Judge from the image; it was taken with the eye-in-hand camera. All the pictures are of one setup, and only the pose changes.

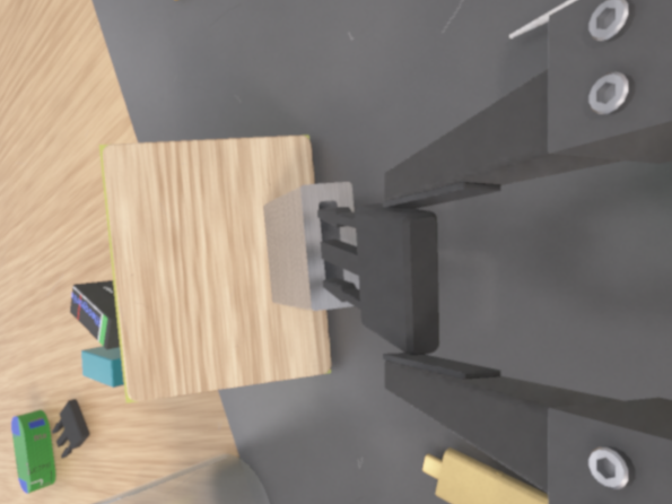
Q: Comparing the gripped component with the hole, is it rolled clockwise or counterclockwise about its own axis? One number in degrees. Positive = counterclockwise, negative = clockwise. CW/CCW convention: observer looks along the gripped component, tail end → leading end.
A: 4
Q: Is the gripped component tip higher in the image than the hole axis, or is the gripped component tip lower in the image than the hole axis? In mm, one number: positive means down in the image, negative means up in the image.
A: 0.6
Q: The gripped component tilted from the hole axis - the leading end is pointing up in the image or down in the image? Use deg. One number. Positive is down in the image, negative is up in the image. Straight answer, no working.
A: -12
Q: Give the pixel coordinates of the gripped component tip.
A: [327, 248]

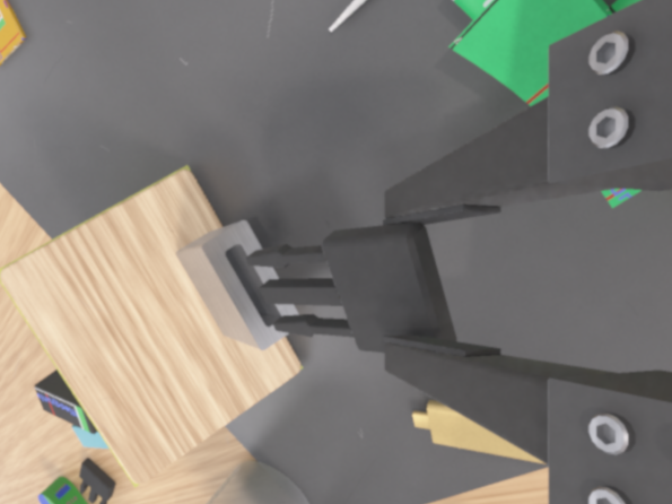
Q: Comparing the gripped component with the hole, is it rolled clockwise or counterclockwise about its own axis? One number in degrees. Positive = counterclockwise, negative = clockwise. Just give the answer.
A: -1
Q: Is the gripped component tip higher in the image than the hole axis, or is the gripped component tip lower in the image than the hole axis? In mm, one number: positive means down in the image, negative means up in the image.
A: 1.4
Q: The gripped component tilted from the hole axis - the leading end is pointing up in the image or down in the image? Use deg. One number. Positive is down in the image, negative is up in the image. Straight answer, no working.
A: 2
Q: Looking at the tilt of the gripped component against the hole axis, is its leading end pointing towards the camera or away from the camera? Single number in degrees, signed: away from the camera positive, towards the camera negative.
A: -25
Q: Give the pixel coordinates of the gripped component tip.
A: [266, 291]

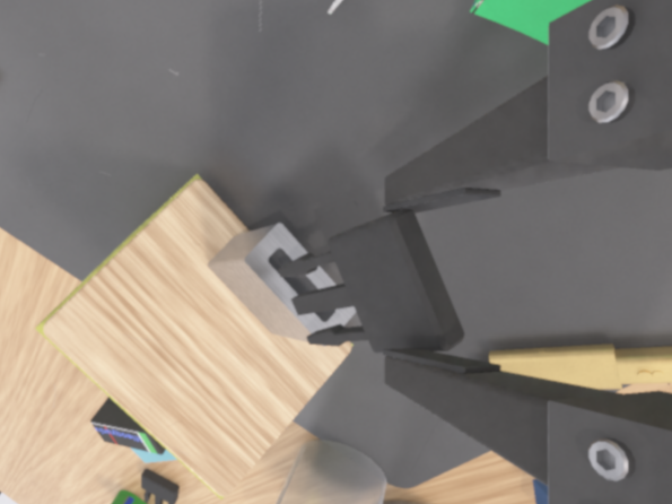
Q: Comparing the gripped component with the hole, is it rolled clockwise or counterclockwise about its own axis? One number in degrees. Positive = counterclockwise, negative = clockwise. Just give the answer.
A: -22
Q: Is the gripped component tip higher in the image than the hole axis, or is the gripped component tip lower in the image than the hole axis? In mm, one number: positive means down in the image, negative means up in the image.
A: 5.4
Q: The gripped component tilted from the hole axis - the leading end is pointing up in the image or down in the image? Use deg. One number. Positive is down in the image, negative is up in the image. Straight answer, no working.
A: 9
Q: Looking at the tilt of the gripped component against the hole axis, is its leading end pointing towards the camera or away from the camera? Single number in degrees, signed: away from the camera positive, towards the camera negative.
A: -8
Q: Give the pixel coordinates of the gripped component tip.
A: [299, 304]

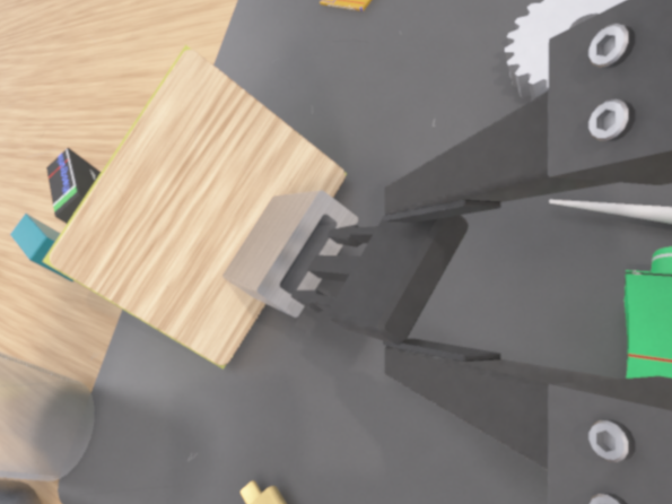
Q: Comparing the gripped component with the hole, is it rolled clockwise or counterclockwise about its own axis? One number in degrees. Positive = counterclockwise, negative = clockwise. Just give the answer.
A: 0
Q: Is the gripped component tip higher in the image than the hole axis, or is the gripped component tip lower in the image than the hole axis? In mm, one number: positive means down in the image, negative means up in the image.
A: 3.2
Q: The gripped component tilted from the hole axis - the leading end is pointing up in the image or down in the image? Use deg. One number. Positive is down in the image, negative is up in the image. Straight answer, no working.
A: 3
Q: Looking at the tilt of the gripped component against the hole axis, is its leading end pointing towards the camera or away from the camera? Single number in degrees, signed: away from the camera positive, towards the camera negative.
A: -1
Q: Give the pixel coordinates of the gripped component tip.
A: [316, 266]

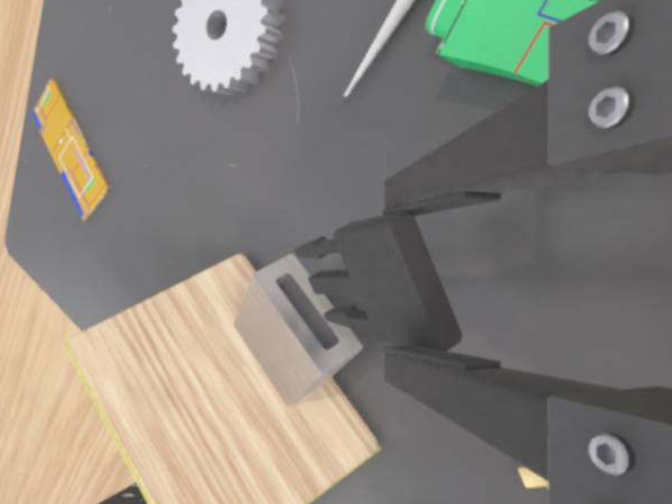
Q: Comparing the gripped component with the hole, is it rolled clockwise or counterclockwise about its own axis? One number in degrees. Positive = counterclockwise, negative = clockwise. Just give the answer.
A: -1
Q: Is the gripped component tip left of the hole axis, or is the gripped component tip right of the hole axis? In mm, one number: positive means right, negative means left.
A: -0.8
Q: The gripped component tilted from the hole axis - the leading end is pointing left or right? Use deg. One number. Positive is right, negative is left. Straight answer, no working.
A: -10
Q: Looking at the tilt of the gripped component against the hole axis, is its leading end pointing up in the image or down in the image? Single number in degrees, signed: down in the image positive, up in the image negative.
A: -26
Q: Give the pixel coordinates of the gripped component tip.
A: [316, 282]

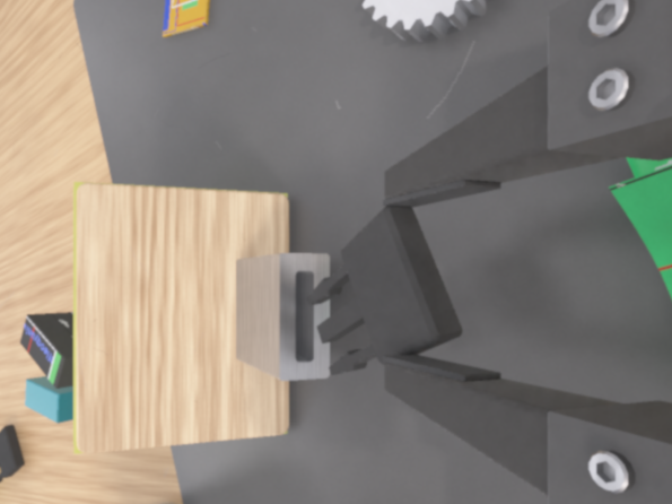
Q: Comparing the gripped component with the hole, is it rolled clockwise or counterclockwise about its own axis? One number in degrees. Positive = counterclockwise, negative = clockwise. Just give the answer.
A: 8
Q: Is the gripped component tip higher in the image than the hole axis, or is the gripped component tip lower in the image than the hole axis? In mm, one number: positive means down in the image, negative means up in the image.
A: 3.9
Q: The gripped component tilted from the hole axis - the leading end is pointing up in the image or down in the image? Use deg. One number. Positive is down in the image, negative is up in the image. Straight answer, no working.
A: 21
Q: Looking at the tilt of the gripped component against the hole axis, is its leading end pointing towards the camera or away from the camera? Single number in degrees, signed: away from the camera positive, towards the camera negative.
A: 6
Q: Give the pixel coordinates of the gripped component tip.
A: [325, 334]

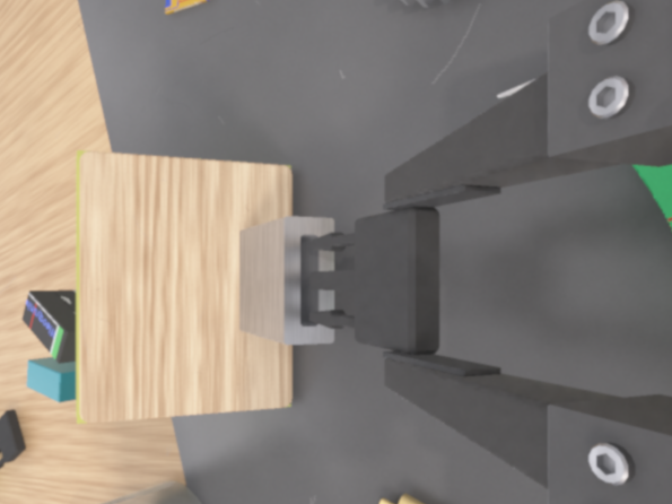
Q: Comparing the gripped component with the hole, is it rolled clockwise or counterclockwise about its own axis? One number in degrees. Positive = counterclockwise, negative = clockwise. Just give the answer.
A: 0
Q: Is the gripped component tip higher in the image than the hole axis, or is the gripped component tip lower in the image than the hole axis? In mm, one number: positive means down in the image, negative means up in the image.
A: 0.0
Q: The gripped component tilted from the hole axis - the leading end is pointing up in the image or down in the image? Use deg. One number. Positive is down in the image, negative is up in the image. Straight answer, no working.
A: 0
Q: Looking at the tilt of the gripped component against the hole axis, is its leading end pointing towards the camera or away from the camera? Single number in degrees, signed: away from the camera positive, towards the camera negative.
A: 0
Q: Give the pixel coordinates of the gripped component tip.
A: [316, 280]

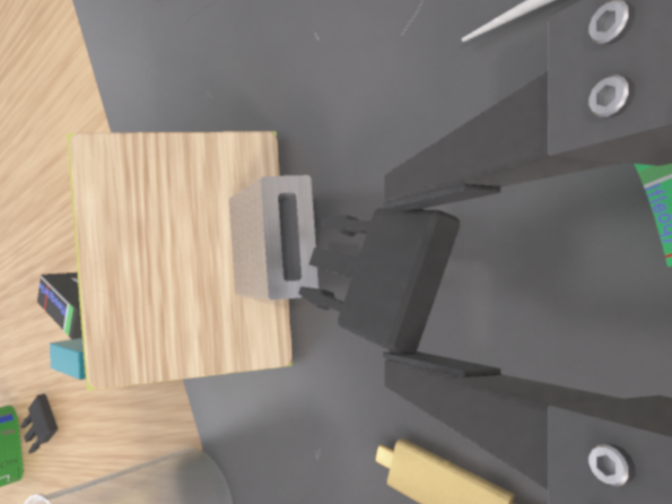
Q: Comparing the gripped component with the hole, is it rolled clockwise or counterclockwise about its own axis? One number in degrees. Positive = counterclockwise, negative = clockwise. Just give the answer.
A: -20
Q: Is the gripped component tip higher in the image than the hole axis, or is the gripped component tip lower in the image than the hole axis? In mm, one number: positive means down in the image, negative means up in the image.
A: 7.3
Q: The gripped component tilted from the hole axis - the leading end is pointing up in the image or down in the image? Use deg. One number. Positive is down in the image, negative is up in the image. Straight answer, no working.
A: -9
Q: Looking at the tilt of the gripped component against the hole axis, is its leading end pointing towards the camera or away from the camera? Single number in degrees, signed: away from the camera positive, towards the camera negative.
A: -2
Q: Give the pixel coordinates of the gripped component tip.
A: [317, 258]
